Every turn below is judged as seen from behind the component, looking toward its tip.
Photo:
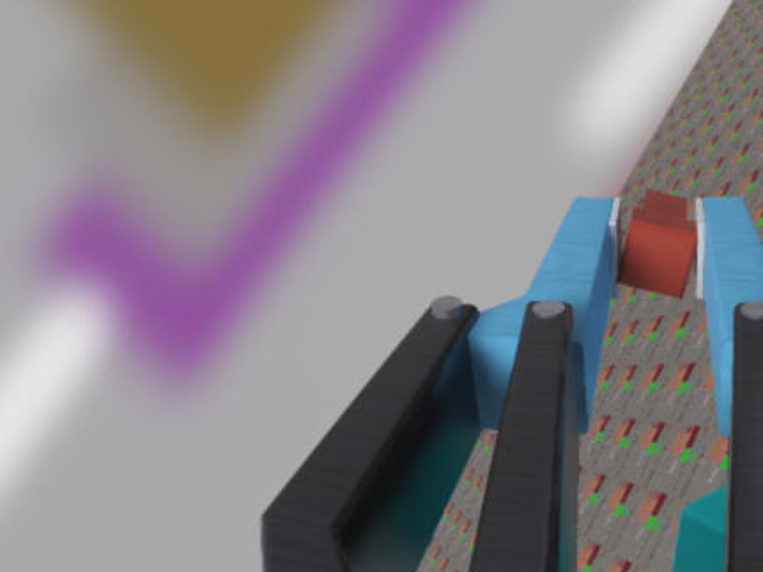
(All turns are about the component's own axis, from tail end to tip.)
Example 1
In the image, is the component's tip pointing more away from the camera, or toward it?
away
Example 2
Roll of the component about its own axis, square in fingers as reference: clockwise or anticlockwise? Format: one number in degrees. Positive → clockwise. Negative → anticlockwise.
14
